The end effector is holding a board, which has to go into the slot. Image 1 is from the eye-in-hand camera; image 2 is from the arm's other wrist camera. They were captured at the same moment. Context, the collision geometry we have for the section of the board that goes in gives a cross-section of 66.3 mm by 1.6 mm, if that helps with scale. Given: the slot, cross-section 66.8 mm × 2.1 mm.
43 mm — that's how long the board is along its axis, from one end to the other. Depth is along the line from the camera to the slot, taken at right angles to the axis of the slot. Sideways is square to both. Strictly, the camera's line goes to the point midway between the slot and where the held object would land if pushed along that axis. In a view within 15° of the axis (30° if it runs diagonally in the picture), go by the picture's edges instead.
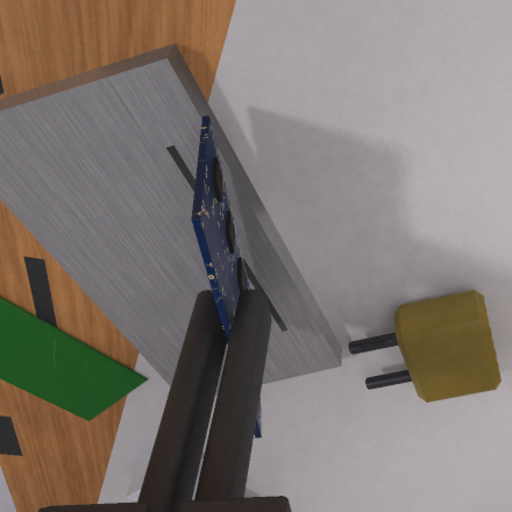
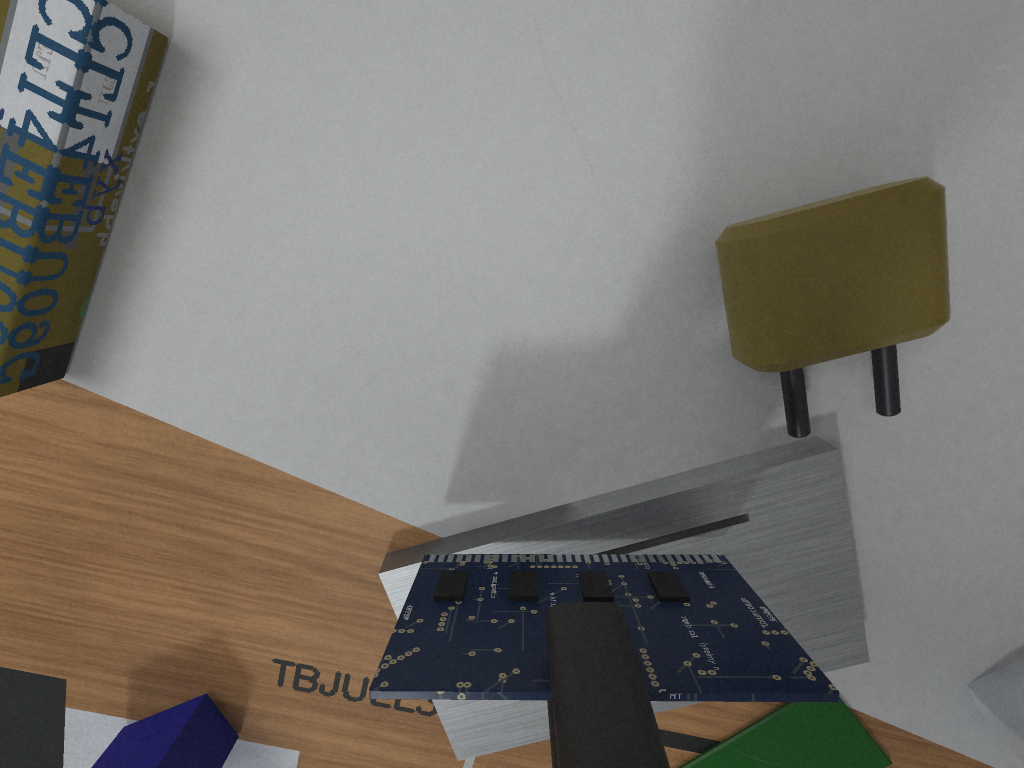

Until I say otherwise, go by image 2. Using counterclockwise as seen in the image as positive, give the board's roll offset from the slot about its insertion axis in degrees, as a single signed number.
-16.2
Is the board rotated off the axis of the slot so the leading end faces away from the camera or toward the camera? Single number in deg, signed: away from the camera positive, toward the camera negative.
8.0
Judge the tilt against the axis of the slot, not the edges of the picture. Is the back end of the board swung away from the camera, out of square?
No
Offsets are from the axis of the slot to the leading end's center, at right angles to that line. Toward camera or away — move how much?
4 mm away from the camera.
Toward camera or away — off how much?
4 mm toward the camera.
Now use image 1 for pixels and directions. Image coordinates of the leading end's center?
(234, 235)
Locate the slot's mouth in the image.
(235, 251)
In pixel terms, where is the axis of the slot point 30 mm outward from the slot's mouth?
(217, 326)
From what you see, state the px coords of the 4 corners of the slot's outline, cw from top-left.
(167, 150), (175, 148), (287, 328), (281, 330)
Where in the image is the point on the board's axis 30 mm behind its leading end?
(233, 308)
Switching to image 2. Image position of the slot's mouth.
(606, 554)
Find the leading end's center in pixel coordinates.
(573, 557)
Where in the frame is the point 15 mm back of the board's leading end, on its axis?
(580, 592)
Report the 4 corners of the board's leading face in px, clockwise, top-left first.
(430, 553), (717, 554), (716, 560), (430, 560)
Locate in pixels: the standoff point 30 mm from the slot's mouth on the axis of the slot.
(636, 653)
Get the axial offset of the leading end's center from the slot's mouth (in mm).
4 mm
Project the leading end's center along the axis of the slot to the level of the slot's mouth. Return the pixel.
(571, 547)
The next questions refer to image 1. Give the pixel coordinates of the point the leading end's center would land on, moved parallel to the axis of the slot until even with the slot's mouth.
(236, 227)
